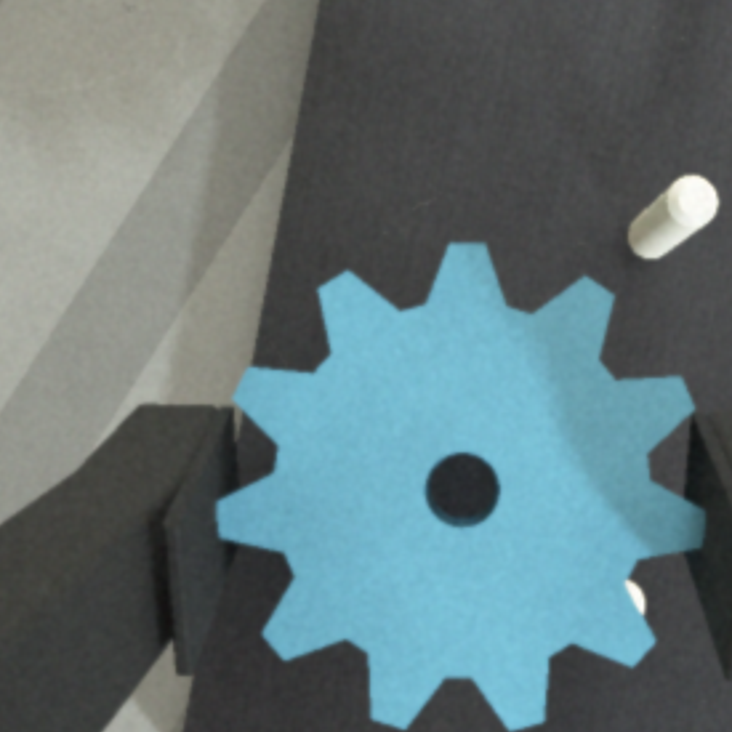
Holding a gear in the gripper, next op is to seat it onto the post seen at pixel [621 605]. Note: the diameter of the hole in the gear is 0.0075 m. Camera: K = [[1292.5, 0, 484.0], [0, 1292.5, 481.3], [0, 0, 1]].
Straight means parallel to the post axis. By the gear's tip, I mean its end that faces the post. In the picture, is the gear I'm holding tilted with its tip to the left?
No
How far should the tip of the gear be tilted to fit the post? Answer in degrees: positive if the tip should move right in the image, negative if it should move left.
-5°
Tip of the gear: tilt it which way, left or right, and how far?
5° to the left
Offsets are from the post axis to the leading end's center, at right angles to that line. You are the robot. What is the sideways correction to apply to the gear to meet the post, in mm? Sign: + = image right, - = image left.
+21 mm
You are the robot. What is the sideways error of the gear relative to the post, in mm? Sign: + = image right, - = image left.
-21 mm
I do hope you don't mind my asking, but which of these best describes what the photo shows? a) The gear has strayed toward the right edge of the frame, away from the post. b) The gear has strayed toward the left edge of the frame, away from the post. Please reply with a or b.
b
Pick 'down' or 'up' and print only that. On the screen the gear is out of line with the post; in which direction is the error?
up
